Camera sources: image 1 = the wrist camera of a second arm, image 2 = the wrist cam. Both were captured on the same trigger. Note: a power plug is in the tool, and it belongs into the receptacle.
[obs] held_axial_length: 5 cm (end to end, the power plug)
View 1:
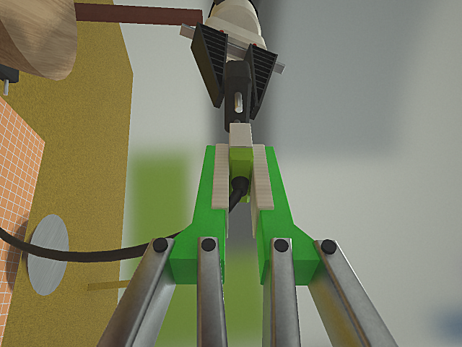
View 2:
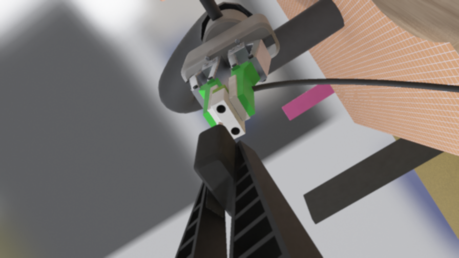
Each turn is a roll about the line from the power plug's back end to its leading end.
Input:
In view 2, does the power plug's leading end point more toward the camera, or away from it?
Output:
Away
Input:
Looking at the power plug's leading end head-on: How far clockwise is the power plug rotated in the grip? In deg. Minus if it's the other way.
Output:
-19.6
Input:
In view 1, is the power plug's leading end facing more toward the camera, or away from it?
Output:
Toward
